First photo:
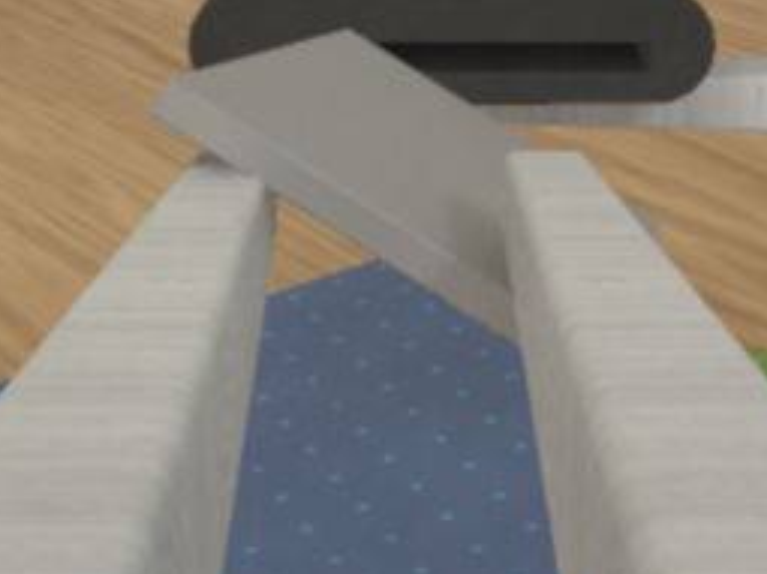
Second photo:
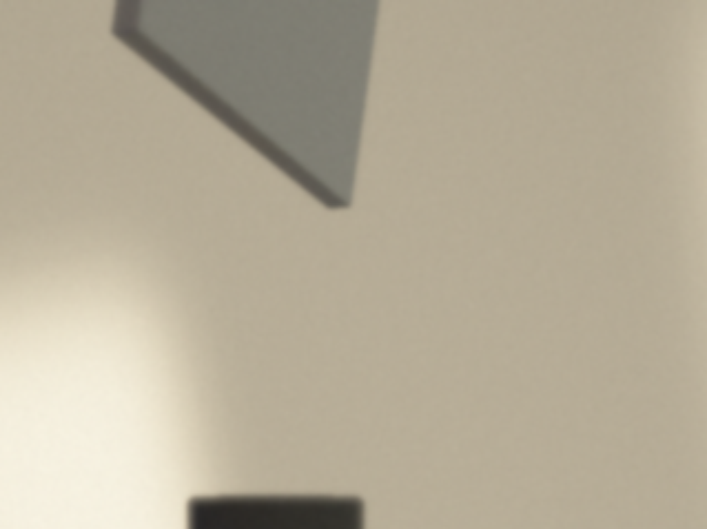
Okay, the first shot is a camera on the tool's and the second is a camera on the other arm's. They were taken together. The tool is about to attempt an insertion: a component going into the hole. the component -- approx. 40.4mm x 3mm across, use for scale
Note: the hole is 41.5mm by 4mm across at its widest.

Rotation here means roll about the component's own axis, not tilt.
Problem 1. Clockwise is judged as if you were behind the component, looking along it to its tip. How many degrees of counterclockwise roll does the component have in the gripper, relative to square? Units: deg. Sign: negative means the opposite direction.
-31
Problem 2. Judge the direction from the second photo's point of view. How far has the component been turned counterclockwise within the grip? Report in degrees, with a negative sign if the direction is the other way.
31
